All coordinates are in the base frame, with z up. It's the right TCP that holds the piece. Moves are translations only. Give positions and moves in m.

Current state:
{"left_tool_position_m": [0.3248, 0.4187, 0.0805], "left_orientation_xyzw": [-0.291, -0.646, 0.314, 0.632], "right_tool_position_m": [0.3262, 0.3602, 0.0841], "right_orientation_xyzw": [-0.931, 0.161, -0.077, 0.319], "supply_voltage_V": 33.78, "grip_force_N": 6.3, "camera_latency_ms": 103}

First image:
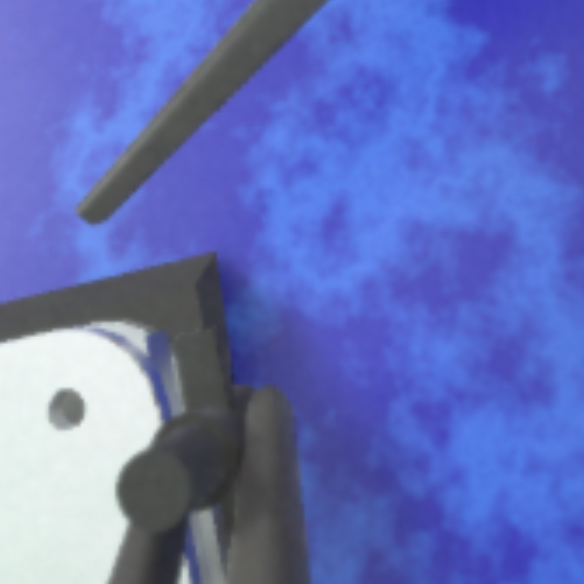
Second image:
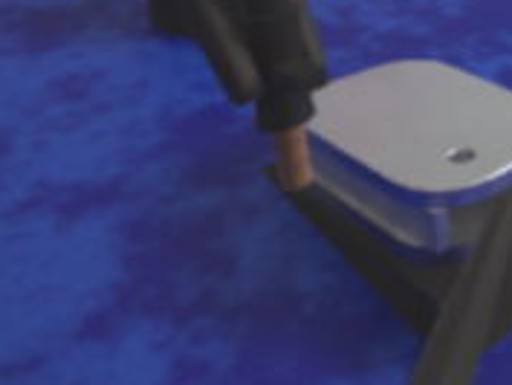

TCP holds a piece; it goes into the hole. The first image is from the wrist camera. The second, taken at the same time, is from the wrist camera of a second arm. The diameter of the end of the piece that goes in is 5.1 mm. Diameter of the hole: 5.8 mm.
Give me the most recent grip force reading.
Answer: 6.3 N
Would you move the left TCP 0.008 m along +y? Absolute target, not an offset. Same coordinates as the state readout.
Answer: [0.3248, 0.4267, 0.0805]
